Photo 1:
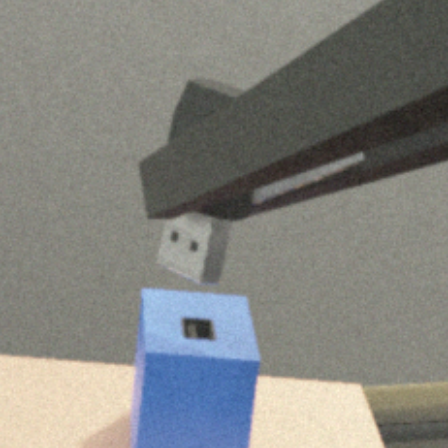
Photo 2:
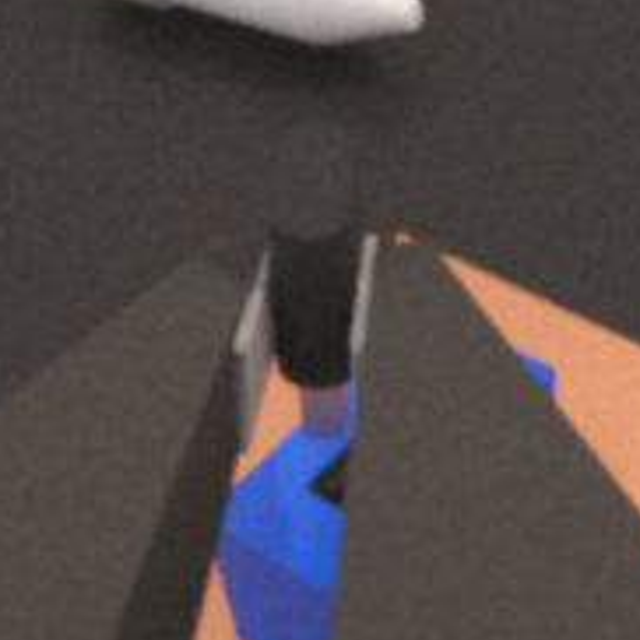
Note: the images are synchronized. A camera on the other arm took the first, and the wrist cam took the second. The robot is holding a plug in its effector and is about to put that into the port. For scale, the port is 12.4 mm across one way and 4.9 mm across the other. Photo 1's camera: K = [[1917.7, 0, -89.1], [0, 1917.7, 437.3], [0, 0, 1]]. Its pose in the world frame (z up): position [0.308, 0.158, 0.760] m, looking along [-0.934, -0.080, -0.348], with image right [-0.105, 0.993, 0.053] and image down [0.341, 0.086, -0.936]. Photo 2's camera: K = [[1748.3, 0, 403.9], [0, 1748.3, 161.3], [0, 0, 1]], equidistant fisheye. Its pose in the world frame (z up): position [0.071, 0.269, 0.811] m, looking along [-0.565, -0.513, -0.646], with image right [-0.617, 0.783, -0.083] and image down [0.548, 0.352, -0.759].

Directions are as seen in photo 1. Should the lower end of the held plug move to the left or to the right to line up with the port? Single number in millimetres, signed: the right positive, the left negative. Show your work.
Leading end at (187, 273), port at (198, 328)
Gap along the axis ≈ 10.0 mm
Pushed straight in, it lands at (181, 328)
Its miss has a component of 16.3 px to the left
Scale that way ≈ 5.81 px/mm
Offset = 16.3 / 5.81 = 2.8 mm
Answer: 2.8
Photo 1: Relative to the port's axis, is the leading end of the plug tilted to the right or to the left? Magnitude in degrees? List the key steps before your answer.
Leading end at (187, 273)
30 mm back along its center line: (224, 101)
If it were straight, that would be at (206, 99)
The difference has a component of 17.9 px to the right
At about 6.08 px/mm, that's 17.9 / 6.08 = 2.9 mm
Its top leans asin(2.9 / 30) = 6° that way, so its leading end points to the left
Answer: Left, 6°
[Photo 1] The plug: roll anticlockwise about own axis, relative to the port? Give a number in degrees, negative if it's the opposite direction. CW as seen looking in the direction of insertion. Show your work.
Across its leading end, its midline runs from (177, 273) to (197, 273)
Matched to the port, that would run from (174, 271) to (200, 275)
So it's rolled about 37° anticlockwise
Answer: 37
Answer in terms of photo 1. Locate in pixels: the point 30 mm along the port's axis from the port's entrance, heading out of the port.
(216, 158)
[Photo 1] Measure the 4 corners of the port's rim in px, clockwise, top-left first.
(182, 317), (210, 319), (214, 340), (185, 338)
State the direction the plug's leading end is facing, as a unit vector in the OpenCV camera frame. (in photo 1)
[-0.15, 0.92, 0.35]
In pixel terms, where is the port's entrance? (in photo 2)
(362, 461)
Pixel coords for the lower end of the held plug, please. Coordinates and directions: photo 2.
(326, 395)
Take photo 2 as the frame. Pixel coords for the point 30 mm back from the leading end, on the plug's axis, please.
(314, 193)
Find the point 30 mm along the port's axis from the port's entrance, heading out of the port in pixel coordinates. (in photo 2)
(331, 263)
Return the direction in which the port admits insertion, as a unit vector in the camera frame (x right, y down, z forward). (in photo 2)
[0.08, 0.76, 0.65]
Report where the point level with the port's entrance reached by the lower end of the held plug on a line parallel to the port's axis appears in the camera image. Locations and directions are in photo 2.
(336, 455)
